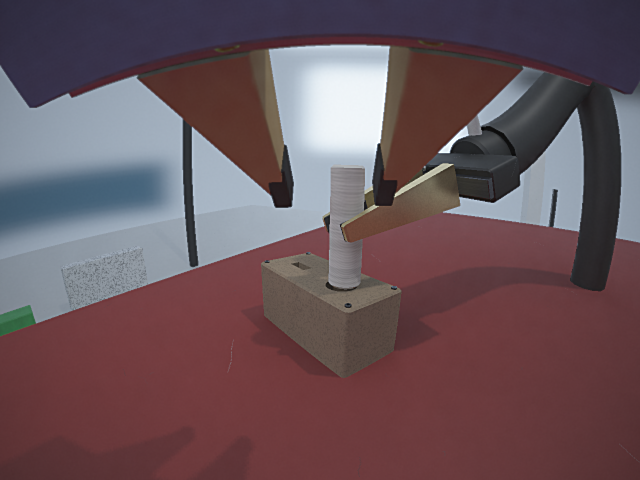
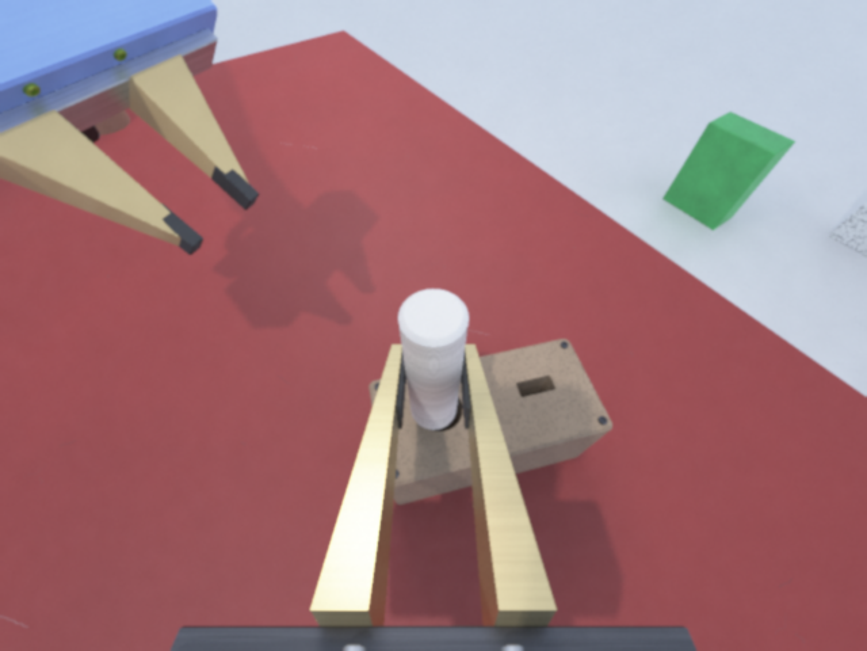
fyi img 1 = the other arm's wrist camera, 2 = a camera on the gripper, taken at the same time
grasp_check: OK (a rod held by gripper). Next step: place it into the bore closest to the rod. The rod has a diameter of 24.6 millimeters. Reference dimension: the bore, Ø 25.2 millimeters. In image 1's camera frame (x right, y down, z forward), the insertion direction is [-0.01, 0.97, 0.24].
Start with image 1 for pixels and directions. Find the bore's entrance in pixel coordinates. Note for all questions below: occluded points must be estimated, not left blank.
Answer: [341, 285]
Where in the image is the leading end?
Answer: [344, 283]
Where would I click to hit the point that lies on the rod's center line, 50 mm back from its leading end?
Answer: [346, 220]
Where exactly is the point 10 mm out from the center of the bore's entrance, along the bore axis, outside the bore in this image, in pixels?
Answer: [341, 273]
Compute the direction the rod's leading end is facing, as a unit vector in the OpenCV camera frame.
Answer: [-0.01, 0.97, 0.24]
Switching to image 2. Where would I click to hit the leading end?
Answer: [433, 408]
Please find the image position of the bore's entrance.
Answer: [440, 408]
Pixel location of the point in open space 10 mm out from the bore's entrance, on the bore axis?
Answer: [440, 401]
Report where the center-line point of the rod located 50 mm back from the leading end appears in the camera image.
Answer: [433, 366]
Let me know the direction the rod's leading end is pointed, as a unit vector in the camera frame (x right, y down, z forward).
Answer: [0.00, 0.55, 0.83]
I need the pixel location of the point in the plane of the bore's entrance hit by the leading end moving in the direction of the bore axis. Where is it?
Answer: [433, 410]
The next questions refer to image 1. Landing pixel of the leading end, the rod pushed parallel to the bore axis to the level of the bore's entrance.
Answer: [344, 286]
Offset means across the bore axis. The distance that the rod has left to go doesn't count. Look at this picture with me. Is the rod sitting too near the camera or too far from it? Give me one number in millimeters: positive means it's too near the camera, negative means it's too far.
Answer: +2.9 mm
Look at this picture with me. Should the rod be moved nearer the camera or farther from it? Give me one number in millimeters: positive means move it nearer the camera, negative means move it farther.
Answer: -2.9 mm
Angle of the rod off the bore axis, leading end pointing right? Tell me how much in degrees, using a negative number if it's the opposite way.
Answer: 0
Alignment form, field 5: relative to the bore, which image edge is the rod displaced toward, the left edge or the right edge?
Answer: Right edge
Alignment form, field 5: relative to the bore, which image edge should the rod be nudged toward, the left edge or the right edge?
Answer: Left edge
